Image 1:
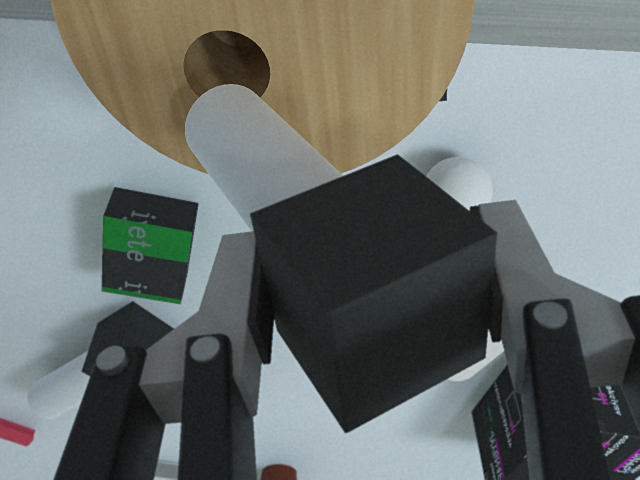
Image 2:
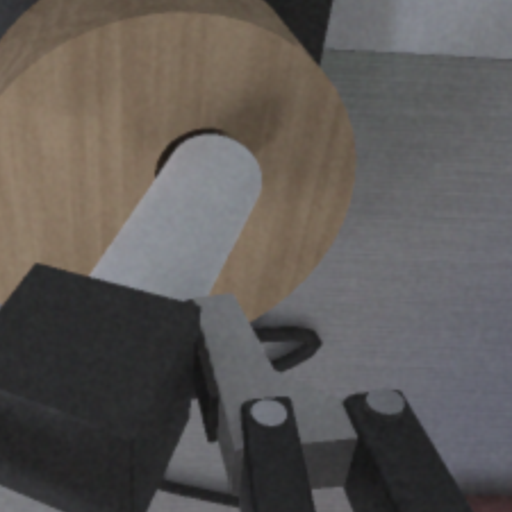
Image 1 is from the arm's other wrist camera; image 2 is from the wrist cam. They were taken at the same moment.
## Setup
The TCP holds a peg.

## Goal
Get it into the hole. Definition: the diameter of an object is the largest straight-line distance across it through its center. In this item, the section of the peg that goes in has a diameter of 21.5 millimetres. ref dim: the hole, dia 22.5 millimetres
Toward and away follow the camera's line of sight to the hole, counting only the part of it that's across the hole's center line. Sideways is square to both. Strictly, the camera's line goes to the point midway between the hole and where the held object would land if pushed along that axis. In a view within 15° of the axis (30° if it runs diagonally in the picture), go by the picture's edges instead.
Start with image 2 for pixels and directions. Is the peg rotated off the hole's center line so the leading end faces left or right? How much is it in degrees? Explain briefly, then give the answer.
Leading end at (213, 178)
50 mm back along its center line: (128, 322)
If it were straight, that would be at (271, 325)
The difference has a component of 132.9 px left
At about 5.75 px/mm, that's 132.9 / 5.75 = 23.1 mm
Its back end leans asin(23.1 / 50) = 28° that way, so its leading end points right
Answer: 28° right
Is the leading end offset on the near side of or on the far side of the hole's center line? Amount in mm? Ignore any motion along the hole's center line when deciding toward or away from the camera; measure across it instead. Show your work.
Image 2: leading end at (213, 178), hole at (200, 169)
Image 1: leading end at (226, 125), hole at (227, 71)
Let g be the gap along the axis, d the offset away from image 2's camera, and s the offset to the right in image 2
s ≈ 2.2 mm
In image 2 it looks 2.9 mm out along the axis: 0.53 g + 0.85 d - 0.01 s = 2.9
In image 1 it looks 12.8 mm out along the axis: 0.49 g - 0.62 d + 0.61 s = 12.8
Solving: g = 15.5 mm, d = -6.2 mm
Answer: 6.2 mm to the near side
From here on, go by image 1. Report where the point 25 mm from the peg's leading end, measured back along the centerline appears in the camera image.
(267, 171)
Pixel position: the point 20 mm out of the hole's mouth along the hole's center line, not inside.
(217, 112)
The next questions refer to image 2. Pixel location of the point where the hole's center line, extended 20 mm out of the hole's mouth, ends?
(216, 213)
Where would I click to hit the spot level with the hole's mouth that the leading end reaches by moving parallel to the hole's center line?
(201, 145)
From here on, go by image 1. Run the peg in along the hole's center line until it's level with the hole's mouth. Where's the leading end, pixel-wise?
(233, 93)
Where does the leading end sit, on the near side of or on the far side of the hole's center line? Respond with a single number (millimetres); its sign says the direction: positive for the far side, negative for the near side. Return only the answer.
6.0
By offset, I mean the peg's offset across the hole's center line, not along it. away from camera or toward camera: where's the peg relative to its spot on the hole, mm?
away from camera, 6.0 mm
